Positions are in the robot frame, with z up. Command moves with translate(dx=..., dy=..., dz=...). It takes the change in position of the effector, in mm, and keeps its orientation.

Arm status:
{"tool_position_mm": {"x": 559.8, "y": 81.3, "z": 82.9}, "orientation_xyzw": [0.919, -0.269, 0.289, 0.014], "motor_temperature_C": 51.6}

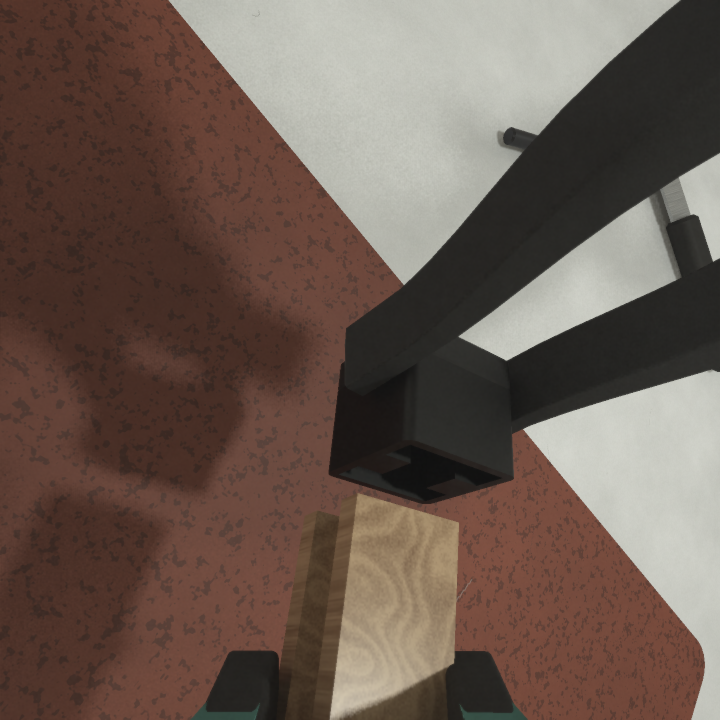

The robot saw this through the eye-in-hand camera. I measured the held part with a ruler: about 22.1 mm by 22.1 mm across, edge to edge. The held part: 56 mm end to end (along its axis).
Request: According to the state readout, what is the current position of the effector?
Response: {"x": 559.8, "y": 81.3, "z": 82.9}
